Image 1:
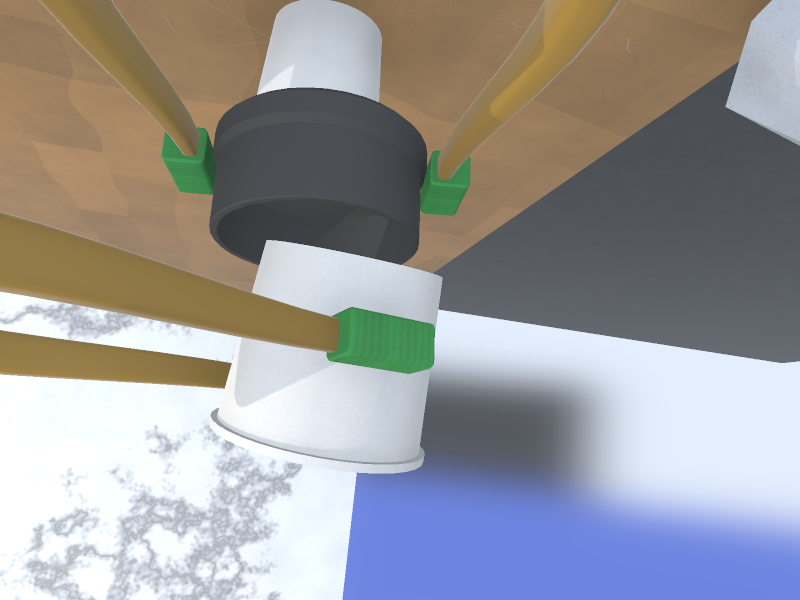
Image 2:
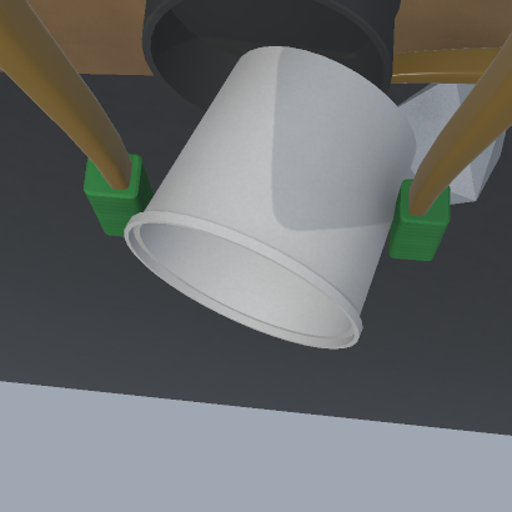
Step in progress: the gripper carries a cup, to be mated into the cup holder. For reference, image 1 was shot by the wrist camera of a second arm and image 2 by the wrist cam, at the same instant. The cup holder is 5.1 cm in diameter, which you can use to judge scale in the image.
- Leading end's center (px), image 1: [355, 260]
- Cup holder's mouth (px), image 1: [315, 242]
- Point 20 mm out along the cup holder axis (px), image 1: [309, 315]
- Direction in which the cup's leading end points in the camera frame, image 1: [0.20, -0.98, 0.01]
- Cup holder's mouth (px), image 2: [269, 68]
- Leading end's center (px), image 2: [325, 117]
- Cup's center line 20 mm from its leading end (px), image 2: [290, 190]
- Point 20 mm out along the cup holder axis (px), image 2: [262, 149]
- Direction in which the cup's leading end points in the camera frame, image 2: [0.36, -0.89, 0.27]
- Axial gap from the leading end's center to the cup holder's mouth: 7.6 mm
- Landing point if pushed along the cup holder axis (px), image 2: [326, 87]
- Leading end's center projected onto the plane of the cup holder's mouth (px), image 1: [356, 232]
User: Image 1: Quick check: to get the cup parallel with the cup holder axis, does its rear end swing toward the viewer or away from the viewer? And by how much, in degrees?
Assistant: 18 degrees toward
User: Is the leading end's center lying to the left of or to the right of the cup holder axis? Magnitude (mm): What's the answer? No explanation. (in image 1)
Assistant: 10.4 mm right
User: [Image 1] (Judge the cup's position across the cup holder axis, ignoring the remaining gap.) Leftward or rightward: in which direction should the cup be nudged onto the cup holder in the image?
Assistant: Leftward
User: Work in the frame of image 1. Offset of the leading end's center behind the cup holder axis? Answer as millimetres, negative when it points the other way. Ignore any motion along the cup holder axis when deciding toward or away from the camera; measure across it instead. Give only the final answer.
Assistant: -9.4
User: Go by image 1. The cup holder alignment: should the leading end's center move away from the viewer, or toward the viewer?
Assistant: Away
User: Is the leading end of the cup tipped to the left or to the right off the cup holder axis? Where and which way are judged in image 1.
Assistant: Right
